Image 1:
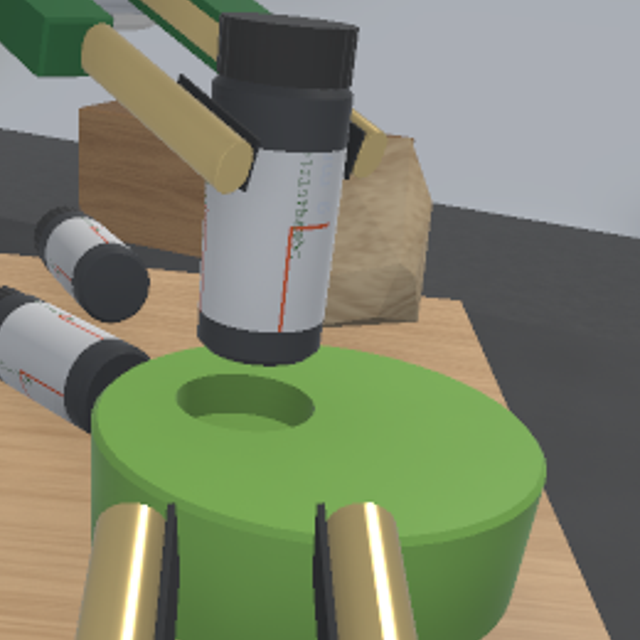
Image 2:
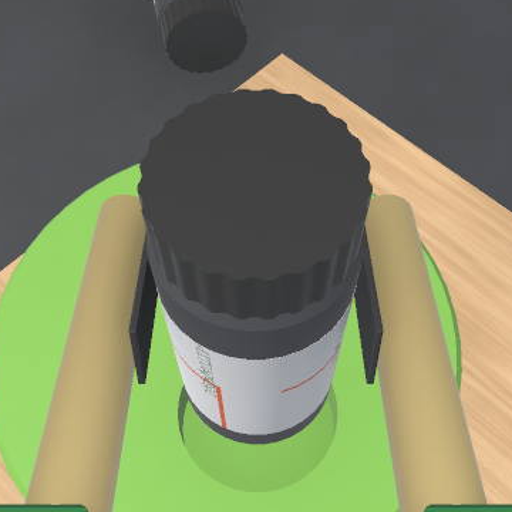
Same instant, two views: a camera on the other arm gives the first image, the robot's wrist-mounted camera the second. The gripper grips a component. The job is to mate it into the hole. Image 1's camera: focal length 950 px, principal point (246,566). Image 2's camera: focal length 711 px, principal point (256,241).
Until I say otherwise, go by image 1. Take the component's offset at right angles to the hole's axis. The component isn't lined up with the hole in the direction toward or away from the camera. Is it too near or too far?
Too near
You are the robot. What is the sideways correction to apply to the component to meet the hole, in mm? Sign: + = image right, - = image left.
-2.0 mm
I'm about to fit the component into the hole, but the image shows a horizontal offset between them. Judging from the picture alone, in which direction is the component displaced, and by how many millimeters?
Right, 2.0 mm.
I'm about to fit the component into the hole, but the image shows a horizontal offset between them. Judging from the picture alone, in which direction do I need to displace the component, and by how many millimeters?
Left, 2.0 mm.
